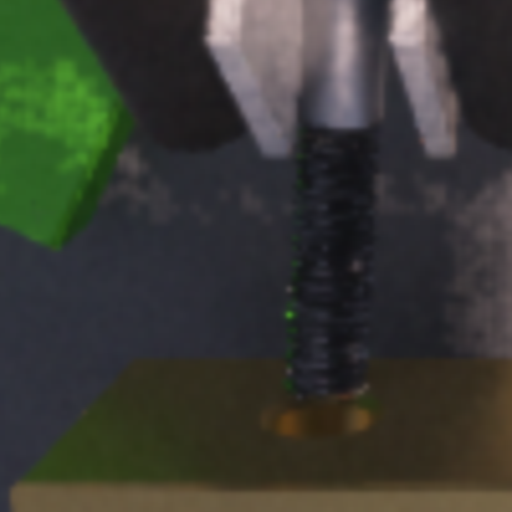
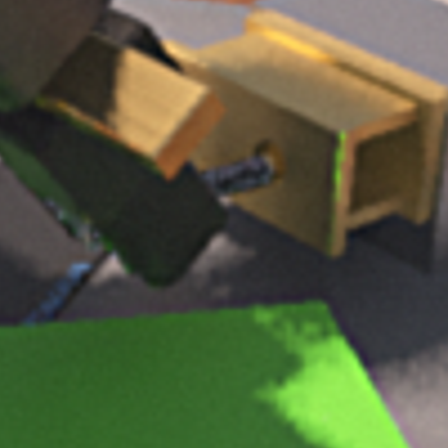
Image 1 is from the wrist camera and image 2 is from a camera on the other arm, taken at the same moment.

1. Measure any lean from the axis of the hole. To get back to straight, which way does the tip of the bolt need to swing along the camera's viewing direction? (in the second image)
Away from the camera

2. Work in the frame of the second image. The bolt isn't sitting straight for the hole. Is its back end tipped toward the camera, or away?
Away

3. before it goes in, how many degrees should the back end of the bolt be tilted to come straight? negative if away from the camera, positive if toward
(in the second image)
+5°

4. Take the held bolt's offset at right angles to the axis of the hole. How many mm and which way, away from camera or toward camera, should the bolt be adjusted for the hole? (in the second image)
0.6 mm toward the camera.

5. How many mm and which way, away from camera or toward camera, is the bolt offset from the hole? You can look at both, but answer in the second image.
0.6 mm away from the camera.

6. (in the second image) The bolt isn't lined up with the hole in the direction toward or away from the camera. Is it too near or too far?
Too far
